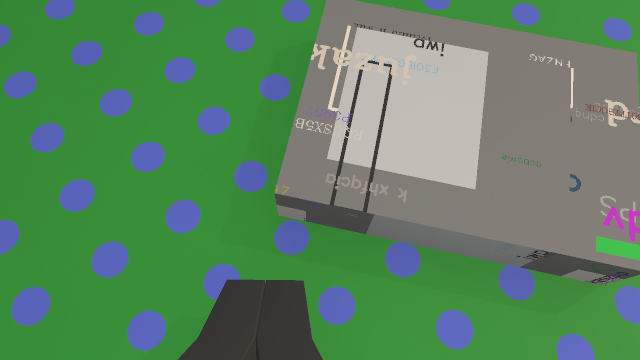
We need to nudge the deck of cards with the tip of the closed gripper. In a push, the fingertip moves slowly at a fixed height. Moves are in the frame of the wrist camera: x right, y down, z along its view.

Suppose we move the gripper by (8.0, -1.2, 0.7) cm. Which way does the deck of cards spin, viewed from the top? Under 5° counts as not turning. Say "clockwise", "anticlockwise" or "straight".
anticlockwise
